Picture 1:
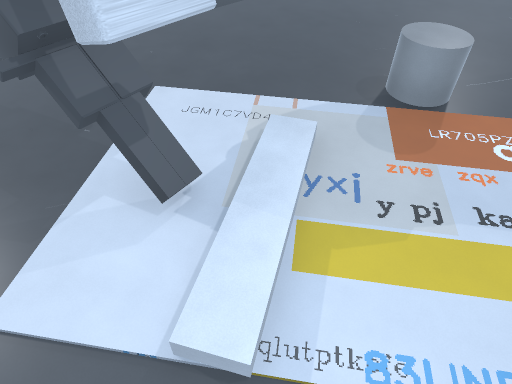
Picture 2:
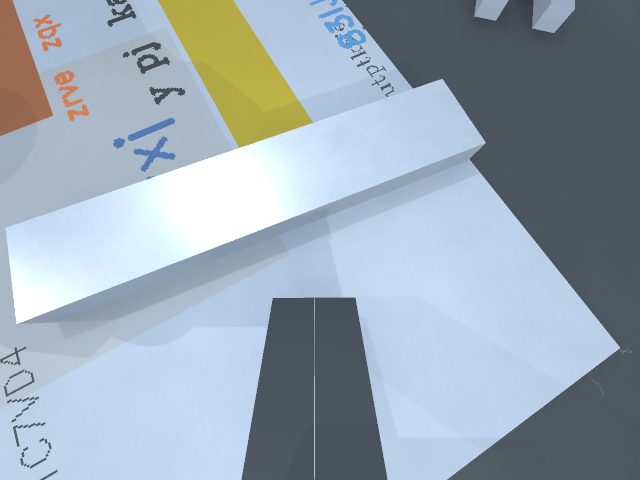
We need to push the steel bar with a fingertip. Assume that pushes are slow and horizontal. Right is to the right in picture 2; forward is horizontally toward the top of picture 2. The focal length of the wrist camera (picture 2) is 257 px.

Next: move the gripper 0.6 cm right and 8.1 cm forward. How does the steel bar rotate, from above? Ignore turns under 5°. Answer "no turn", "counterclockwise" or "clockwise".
counterclockwise

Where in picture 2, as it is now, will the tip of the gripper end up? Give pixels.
(328, 119)
